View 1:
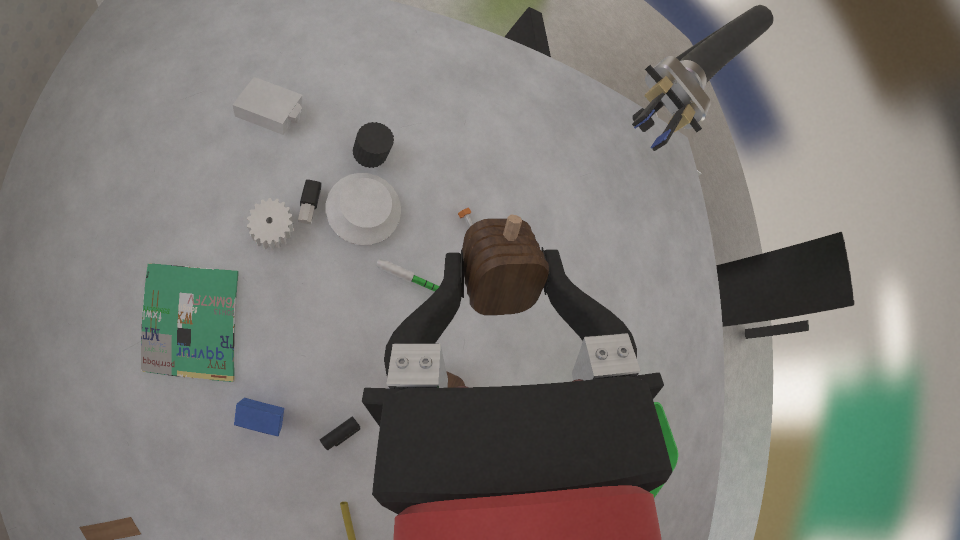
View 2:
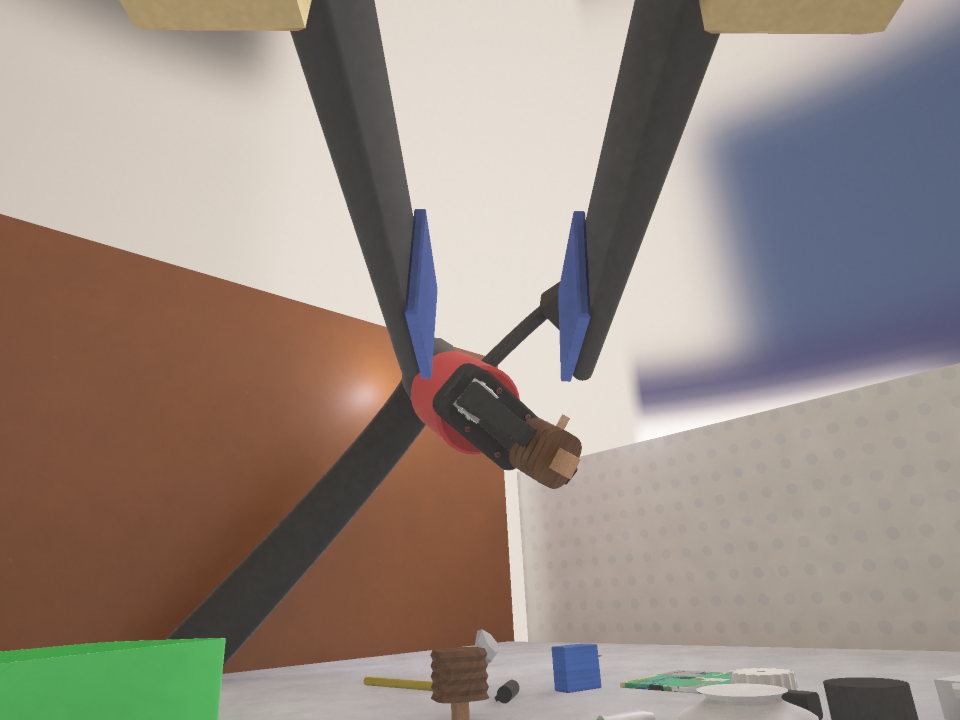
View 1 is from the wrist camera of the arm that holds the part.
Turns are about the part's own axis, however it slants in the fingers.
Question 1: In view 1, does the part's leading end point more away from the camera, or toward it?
away
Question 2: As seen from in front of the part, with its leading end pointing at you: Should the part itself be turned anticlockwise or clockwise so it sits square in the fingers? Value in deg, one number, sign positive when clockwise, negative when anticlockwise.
11
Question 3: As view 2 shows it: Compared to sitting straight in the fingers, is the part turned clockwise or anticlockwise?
anticlockwise
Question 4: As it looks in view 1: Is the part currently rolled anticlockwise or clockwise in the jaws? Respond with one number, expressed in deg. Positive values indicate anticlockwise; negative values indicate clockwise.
-11
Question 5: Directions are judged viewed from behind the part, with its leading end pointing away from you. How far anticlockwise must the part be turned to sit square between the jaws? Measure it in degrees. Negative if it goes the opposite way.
11
